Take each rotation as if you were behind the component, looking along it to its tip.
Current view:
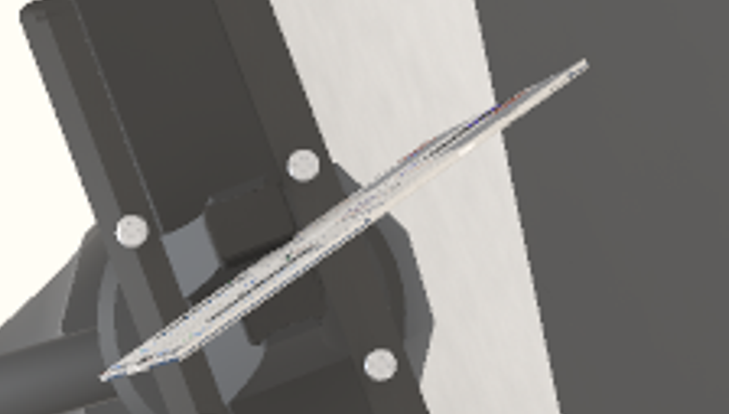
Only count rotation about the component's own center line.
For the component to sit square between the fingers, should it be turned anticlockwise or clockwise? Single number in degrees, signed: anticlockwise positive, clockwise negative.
15
